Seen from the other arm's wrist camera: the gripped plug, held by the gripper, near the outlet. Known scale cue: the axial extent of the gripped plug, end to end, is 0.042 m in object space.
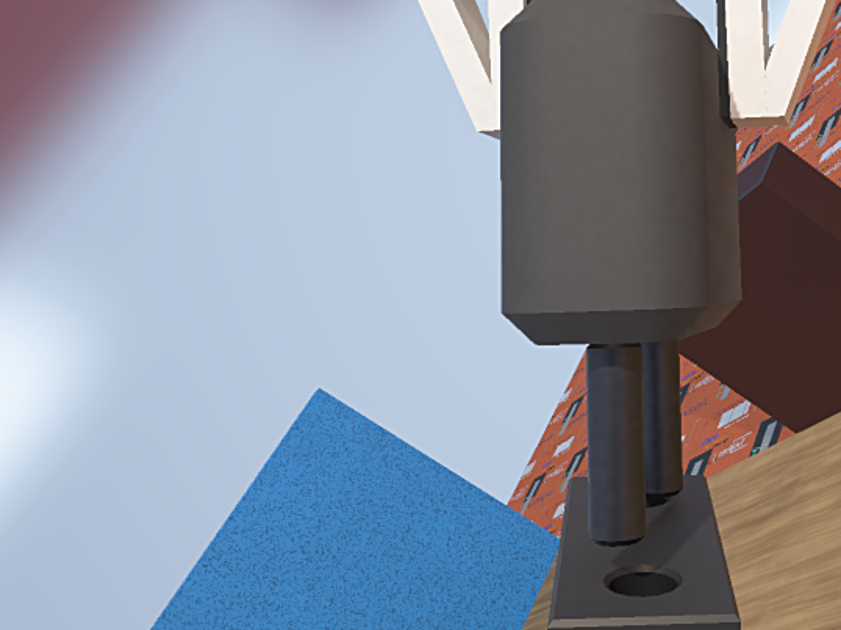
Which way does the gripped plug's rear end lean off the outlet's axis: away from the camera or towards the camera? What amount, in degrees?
Away, 8°
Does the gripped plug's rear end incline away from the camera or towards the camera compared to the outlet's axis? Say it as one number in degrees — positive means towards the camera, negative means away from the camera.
-8
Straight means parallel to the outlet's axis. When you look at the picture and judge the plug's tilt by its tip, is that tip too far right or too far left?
The tip is too far right.
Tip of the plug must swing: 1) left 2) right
1
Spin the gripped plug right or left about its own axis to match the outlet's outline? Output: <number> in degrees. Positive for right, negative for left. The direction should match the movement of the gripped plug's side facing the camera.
12
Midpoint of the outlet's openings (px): (640, 534)
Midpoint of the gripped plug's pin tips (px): (641, 515)
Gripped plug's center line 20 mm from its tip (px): (635, 275)
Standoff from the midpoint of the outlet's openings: 1.7 mm
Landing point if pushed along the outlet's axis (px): (640, 535)
